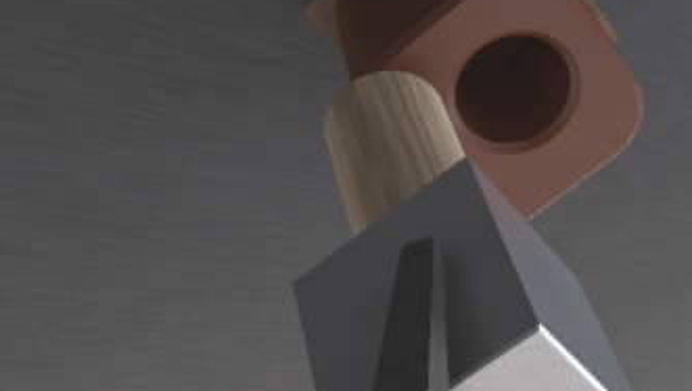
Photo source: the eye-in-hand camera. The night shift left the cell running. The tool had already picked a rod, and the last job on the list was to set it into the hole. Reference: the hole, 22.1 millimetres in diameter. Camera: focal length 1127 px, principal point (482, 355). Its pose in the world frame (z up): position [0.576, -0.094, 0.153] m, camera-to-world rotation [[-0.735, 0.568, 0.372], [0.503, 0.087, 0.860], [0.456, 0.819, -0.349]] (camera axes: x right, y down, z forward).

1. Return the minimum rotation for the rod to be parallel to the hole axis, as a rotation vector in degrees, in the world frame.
[4, 0, 0]
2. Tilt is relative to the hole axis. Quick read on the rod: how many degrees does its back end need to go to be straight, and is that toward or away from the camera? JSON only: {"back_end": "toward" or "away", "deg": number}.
{"back_end": "toward", "deg": 4}
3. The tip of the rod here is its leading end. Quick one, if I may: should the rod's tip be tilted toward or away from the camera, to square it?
Away
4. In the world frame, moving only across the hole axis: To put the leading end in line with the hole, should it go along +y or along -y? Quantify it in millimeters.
+y, 14.5 mm
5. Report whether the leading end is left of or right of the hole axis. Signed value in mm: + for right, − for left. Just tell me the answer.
-24.0
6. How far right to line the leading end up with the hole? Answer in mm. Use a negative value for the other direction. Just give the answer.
+24.0
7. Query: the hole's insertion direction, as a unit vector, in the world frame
[0.05, 0.47, -0.88]
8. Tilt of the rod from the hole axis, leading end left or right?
Left
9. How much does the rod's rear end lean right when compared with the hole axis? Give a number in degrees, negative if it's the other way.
+2
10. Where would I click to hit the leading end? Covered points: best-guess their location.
(383, 119)
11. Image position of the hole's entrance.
(514, 95)
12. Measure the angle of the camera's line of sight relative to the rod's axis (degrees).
34°
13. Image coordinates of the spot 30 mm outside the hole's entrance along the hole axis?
(556, 182)
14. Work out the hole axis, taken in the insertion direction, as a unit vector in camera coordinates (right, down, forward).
[-0.21, -0.65, 0.73]
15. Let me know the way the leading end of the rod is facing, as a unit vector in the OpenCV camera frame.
[-0.25, -0.69, 0.68]
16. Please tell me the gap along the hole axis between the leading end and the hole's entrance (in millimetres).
1.9 mm
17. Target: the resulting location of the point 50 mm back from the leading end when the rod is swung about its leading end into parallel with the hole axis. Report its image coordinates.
(431, 287)
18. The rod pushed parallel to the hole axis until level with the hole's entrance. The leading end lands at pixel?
(381, 114)
